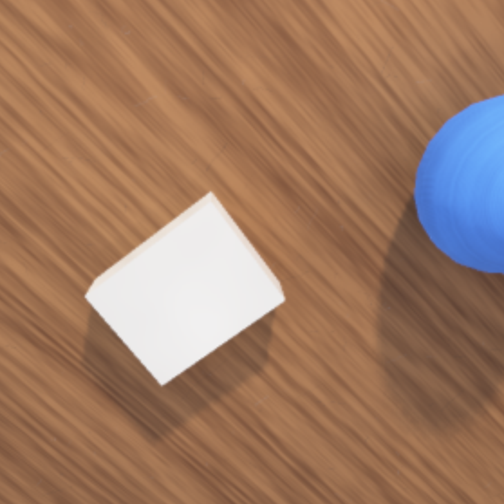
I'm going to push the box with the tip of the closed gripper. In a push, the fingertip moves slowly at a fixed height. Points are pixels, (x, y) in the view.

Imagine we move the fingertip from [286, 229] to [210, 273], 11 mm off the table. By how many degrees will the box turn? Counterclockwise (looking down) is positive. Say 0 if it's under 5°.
0
